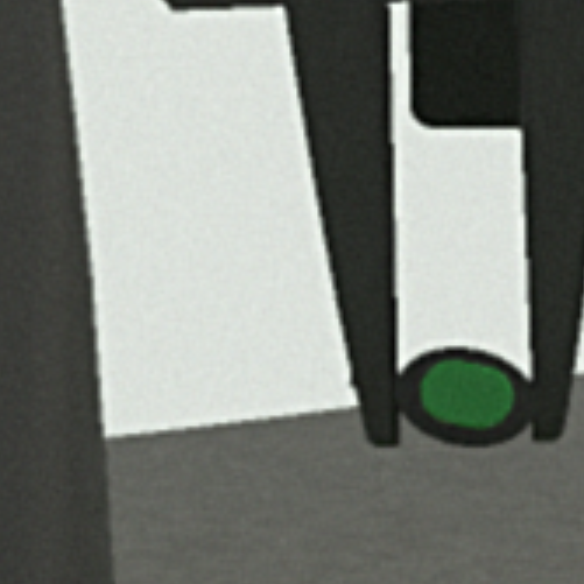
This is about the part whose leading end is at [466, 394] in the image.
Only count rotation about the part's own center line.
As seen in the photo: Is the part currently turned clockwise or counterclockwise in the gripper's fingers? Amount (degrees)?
13° clockwise
